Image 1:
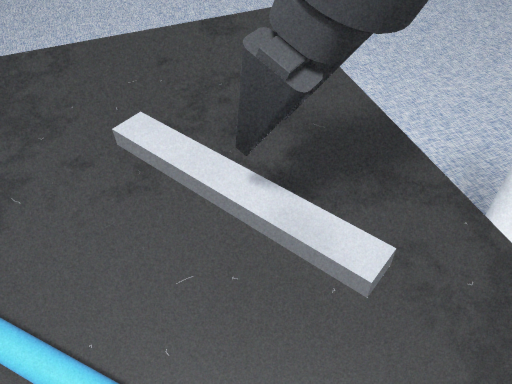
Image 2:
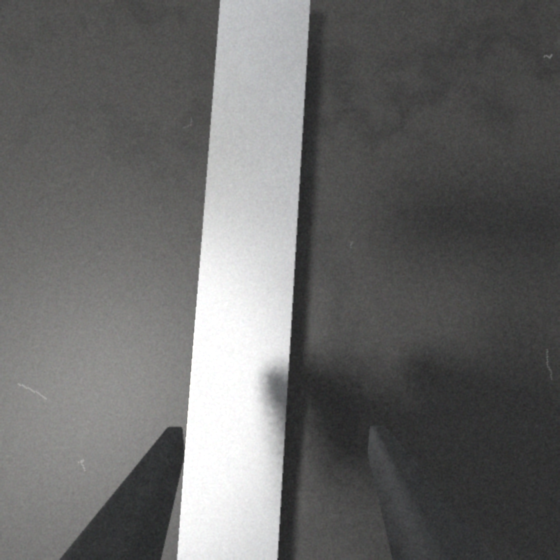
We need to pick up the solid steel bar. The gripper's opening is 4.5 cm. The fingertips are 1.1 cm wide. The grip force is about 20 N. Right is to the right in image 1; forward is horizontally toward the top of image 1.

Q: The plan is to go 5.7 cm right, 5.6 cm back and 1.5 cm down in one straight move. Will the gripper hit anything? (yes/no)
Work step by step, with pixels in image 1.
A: Path of the gripper's tip: (261, 132) to (351, 202)
Height above the table: 6.7 cm to 5.3 cm
Nothing is in the way.
Answer: no
